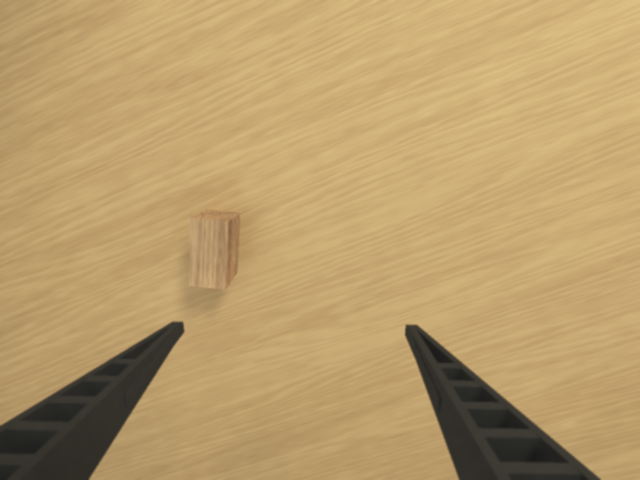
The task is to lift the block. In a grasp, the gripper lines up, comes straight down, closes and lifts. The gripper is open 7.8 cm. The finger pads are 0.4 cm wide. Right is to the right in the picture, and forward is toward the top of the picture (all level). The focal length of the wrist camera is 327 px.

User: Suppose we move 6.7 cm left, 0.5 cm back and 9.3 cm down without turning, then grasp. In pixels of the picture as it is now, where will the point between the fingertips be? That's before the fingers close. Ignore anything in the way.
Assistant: (201, 256)

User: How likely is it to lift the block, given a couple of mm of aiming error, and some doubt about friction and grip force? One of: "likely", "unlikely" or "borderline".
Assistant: unlikely

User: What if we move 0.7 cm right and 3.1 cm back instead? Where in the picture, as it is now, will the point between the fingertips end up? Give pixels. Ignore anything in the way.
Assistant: (315, 401)

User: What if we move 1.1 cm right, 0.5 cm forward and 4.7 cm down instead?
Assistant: (325, 267)

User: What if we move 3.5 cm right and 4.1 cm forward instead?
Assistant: (401, 214)

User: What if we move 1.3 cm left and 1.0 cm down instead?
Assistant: (263, 314)
